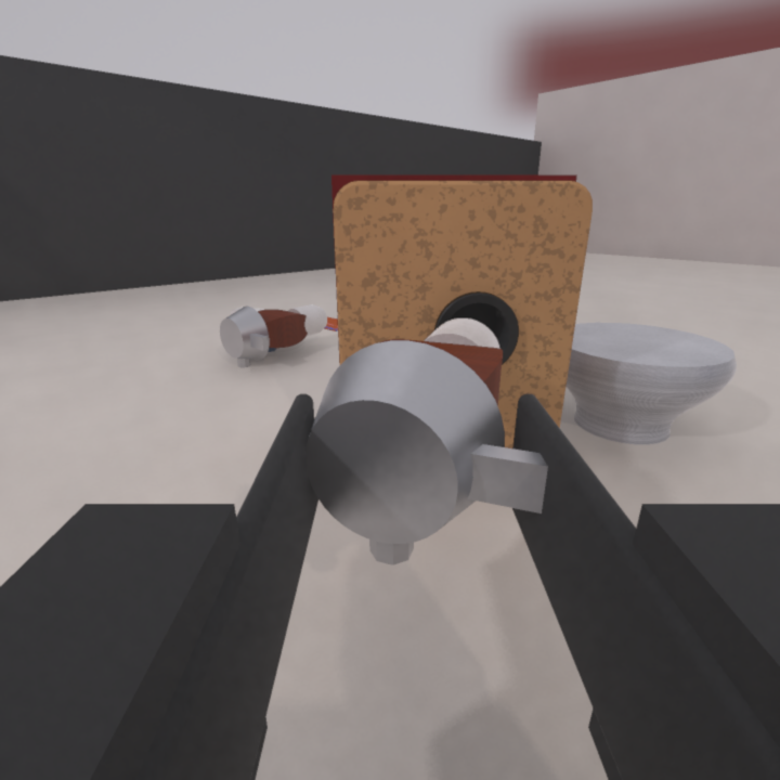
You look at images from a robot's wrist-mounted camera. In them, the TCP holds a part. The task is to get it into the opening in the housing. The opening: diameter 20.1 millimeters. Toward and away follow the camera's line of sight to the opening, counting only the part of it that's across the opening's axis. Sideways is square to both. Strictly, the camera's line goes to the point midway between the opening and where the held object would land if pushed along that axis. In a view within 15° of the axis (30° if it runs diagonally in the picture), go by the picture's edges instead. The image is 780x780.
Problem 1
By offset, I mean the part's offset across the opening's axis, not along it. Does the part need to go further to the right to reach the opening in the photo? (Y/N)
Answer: Y
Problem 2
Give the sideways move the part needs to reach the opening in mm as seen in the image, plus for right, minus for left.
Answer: +4.6 mm
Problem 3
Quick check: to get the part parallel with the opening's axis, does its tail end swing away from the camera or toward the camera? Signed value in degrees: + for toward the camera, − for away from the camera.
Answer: -11
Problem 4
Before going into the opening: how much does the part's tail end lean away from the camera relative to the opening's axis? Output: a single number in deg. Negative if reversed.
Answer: -11
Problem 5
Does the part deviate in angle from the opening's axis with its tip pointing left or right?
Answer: Right
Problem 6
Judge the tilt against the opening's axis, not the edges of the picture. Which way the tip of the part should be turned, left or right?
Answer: It should be turned to the left.
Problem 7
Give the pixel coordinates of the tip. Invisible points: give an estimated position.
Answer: x=466, y=349
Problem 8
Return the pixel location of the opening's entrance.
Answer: x=477, y=335
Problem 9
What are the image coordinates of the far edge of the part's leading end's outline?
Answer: x=478, y=371
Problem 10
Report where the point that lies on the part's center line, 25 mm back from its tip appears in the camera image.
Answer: x=446, y=378
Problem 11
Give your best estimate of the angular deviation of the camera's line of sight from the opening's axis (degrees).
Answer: 18 degrees
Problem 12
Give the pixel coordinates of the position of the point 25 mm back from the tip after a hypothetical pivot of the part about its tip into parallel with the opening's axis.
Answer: x=483, y=381
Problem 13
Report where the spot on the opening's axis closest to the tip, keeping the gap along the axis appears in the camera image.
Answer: x=485, y=347
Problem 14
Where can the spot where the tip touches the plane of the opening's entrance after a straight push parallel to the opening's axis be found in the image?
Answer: x=460, y=337
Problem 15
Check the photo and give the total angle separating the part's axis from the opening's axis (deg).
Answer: 19 degrees
